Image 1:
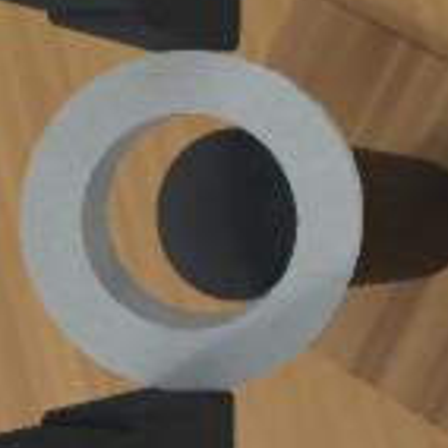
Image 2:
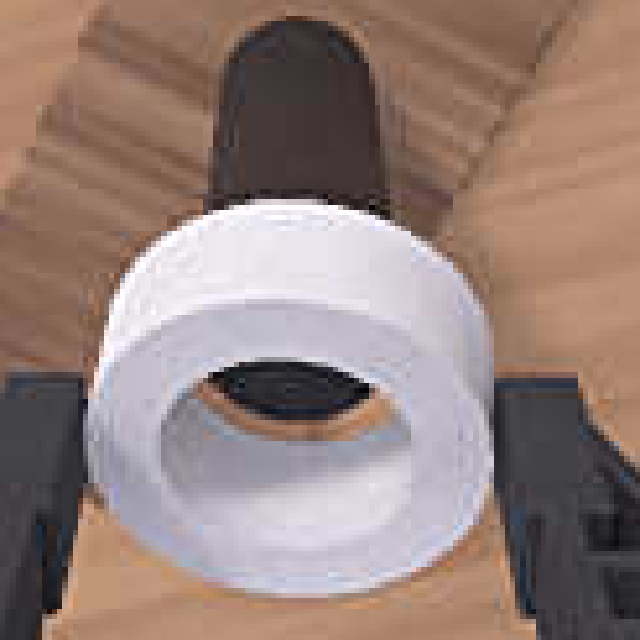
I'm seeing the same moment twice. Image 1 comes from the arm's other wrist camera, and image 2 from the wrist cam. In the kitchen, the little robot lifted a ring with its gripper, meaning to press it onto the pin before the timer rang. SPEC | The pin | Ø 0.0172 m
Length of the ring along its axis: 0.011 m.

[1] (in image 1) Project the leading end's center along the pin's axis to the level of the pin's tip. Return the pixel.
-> (231, 213)
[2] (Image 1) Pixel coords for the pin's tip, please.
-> (234, 214)
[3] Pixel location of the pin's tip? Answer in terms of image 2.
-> (298, 326)
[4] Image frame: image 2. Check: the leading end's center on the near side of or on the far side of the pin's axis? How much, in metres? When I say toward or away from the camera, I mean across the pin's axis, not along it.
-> 0.0003 m to the near side
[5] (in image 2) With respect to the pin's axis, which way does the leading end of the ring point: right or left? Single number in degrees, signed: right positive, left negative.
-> 5
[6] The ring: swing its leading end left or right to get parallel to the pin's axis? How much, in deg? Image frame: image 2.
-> 5° left
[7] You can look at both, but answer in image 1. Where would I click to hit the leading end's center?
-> (206, 213)
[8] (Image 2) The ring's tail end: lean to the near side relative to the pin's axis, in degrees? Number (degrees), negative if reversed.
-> -16
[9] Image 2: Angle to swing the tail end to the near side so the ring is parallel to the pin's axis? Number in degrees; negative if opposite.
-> 16
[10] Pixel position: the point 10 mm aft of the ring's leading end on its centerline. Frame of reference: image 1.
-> (190, 221)
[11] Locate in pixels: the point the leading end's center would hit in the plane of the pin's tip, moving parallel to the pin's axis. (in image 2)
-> (299, 322)
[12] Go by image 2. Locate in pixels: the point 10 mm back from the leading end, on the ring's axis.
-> (288, 446)
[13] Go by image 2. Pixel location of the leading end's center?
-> (299, 354)
